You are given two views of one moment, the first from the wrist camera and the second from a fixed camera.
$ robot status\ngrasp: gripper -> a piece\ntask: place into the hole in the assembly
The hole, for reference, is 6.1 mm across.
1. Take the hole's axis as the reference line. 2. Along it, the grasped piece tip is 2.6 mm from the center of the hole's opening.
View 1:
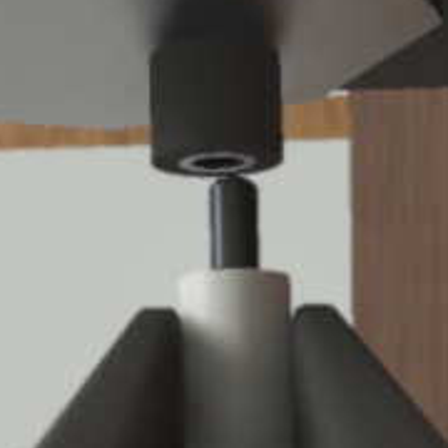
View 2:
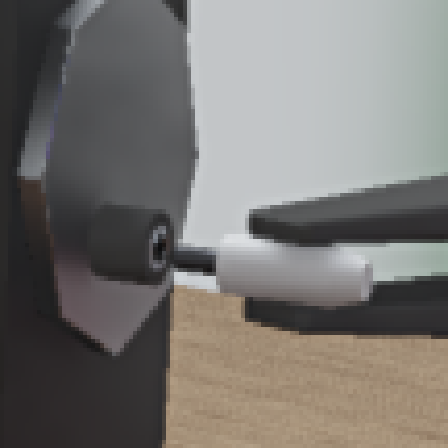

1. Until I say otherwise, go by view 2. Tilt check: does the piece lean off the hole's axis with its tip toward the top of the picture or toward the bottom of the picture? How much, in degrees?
1° down

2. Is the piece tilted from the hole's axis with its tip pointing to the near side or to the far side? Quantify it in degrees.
1° to the near side
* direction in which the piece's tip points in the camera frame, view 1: [-0.02, -0.99, 0.13]
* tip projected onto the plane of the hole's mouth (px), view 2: [162, 256]
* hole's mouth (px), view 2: [159, 248]
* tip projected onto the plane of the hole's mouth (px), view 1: [232, 157]
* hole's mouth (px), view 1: [217, 162]
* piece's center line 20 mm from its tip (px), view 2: [268, 269]

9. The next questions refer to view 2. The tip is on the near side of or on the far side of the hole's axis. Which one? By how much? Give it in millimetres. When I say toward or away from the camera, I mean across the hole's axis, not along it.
2.3 mm to the far side

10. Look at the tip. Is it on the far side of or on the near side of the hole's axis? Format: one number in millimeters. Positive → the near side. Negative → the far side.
-2.3
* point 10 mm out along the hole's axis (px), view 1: [220, 249]
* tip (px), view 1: [233, 180]
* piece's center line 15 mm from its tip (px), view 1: [236, 314]
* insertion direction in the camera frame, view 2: [-0.97, -0.15, 0.21]
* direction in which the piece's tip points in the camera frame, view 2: [-0.97, -0.14, 0.20]
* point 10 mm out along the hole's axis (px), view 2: [205, 254]
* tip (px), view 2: [174, 257]
